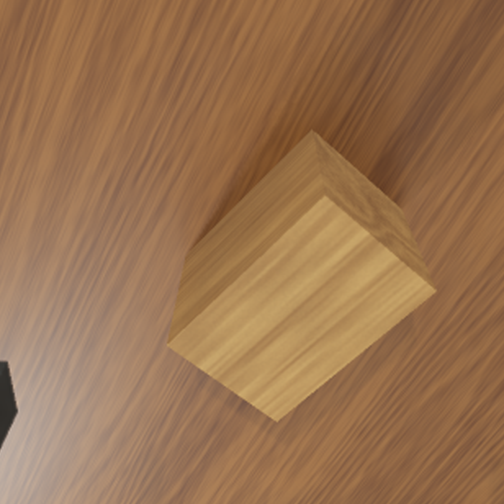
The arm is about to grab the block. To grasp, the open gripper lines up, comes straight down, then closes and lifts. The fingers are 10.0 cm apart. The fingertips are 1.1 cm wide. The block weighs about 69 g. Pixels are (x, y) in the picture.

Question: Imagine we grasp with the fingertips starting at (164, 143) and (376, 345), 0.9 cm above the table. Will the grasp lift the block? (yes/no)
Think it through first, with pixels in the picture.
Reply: Way in: clear.
The fingers overlap it by 3.8 cm from their tips.
Width at the pads: 4.0 cm
Once gripped, the pads press on it head-on.
Weight: about 69 g
Center of mass: (294, 271), 0.5 cm horizontally from the middle of where it's gripped
The pads can hold that.
Answer: yes
